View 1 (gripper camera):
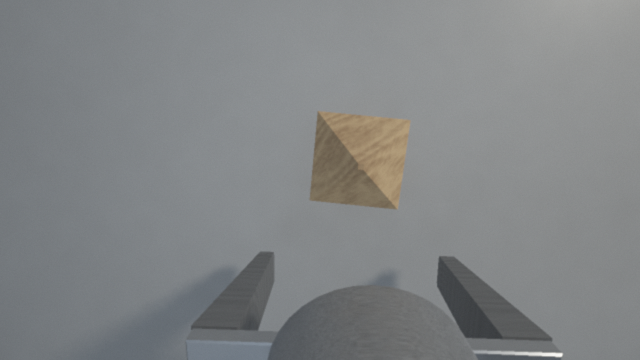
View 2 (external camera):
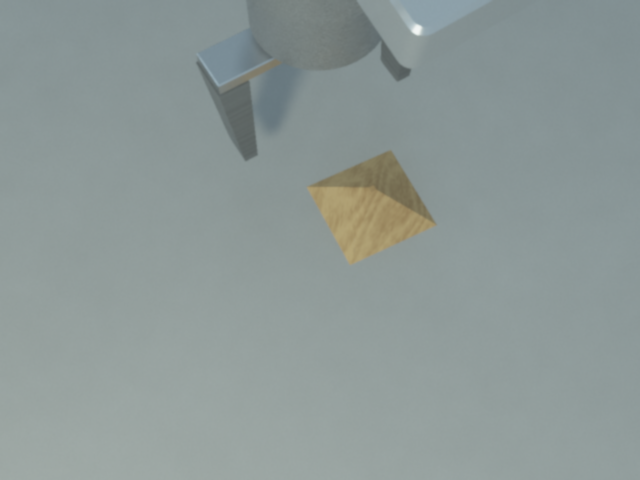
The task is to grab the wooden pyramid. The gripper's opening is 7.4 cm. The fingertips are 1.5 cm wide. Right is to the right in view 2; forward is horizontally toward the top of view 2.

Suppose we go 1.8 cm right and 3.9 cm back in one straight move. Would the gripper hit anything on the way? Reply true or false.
false
